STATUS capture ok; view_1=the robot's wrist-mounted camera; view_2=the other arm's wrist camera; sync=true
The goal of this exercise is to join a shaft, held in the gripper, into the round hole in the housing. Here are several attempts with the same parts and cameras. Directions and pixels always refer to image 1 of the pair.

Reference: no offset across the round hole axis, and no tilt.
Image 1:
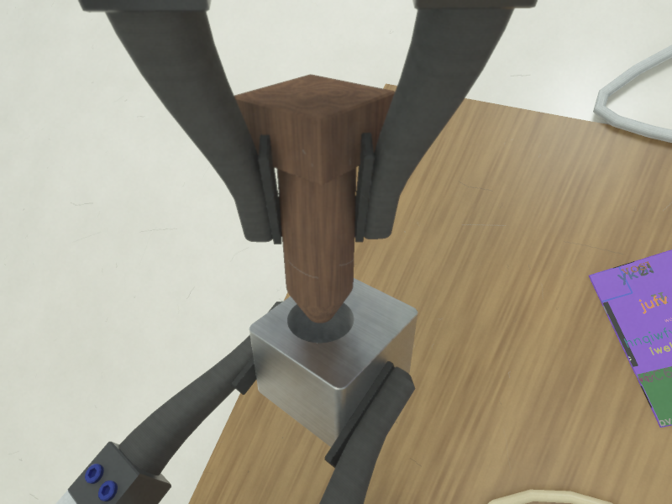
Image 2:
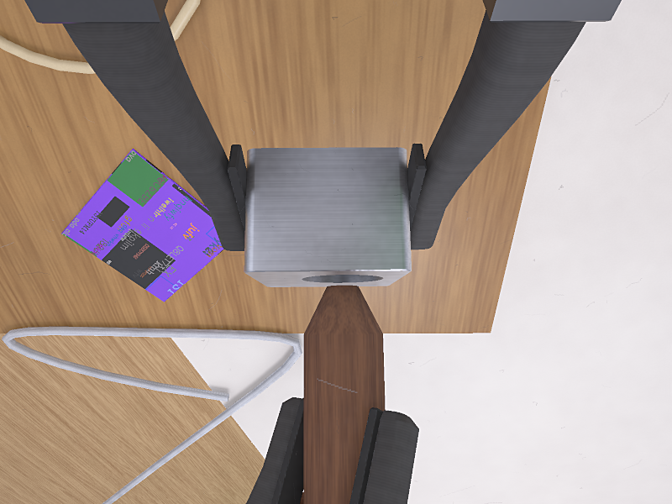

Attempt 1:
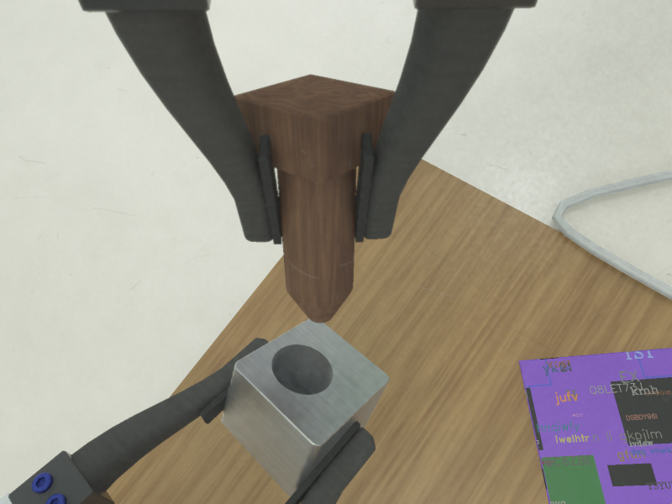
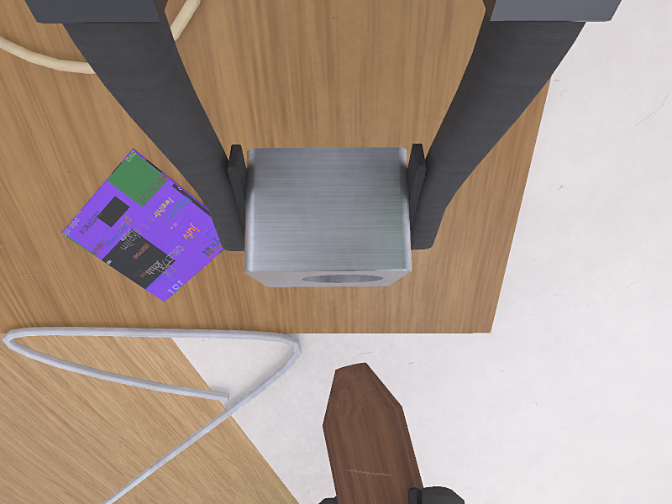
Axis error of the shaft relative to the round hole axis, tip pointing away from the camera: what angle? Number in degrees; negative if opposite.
5
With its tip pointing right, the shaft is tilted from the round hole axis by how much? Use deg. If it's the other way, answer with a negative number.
16
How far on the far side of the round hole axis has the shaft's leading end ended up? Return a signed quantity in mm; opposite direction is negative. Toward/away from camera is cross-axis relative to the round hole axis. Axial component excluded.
3
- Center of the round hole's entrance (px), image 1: (302, 368)
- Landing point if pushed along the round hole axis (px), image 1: (302, 361)
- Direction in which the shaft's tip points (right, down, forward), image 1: [0.00, 0.83, 0.56]

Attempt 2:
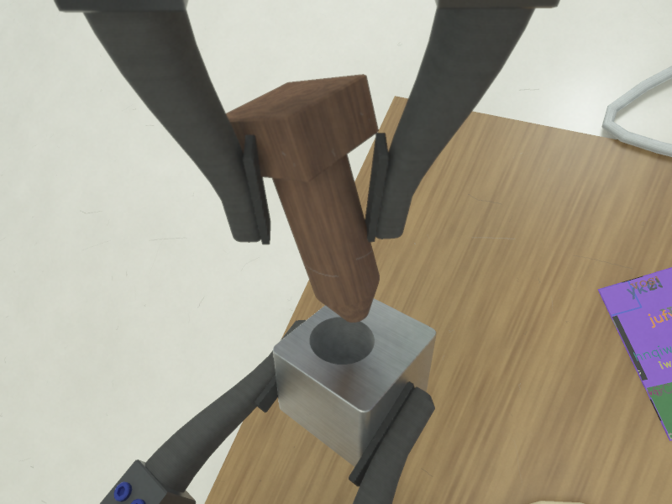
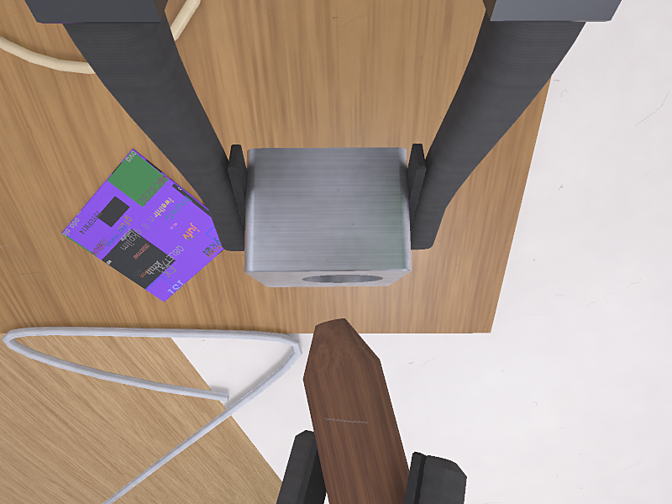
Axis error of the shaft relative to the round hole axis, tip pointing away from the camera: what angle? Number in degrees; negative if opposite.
-2
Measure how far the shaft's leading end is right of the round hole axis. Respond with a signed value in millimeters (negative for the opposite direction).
4
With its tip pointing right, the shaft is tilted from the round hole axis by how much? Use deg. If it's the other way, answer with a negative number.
15
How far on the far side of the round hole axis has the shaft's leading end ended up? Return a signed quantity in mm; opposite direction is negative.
0
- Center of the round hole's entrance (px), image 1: (342, 339)
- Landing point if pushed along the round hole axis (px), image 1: (355, 338)
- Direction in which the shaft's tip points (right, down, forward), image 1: [0.26, 0.82, 0.51]

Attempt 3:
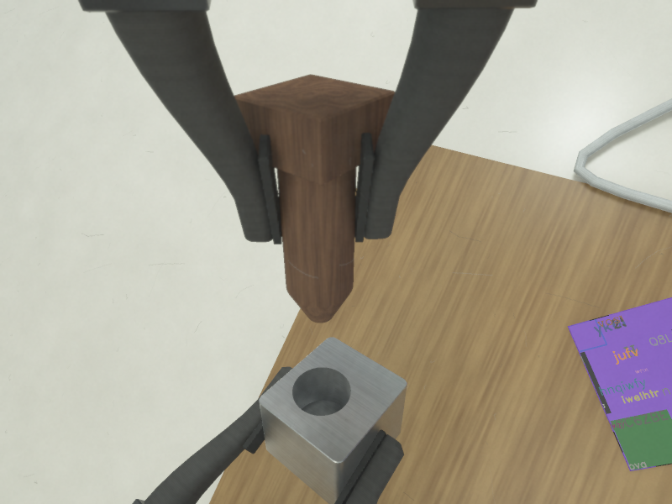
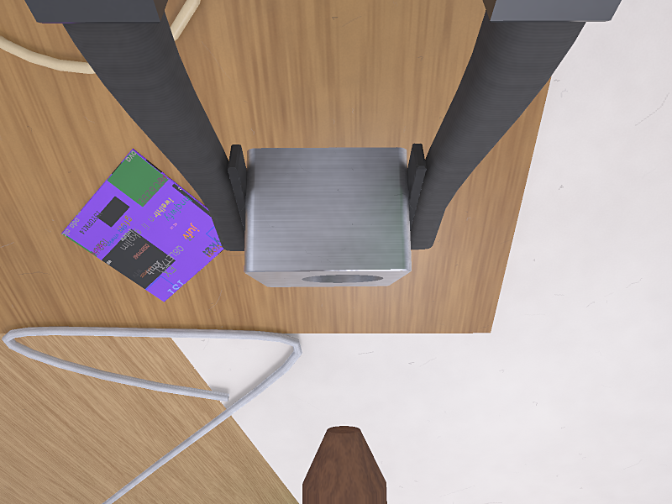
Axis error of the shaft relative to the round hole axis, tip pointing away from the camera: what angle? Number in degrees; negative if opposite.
0
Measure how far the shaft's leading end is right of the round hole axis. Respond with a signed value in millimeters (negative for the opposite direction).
0
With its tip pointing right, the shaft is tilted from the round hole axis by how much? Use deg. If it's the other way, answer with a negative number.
0
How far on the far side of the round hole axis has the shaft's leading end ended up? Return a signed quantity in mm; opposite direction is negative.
0
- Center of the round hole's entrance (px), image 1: (321, 390)
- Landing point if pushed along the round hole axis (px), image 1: (322, 390)
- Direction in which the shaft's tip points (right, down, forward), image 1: [0.00, 0.83, 0.56]
